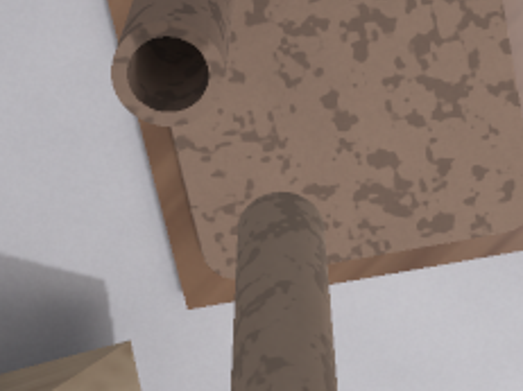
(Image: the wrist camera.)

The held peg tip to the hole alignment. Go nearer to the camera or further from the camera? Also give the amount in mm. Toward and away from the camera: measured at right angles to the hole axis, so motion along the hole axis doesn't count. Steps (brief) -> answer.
Leading end at [281, 225], hole at [168, 74]
Gap along the axis ≈ 22.7 mm
Pushed straight in, it lands at [282, 123]
Its miss has a component of 35.7 px further from the camera
Scale that way ≈ 7.36 px/mm
Offset = 35.7 / 7.36 = 4.9 mm
Answer: nearer, 4.9 mm

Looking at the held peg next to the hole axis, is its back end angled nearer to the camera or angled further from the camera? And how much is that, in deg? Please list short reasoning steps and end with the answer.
Leading end at [281, 225]
20 mm back along its center line: [283, 352]
If it were straight, that would be at [279, 350]
The difference has a component of 1.0 px further from the camera
At about 9.63 px/mm, that's 1.0 / 9.63 = 0.1 mm
Its back end leans asin(0.1 / 20) = 0° that way
Answer: 0°

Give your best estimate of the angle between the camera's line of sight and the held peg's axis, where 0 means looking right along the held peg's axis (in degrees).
33°

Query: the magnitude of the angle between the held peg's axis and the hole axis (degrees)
1°
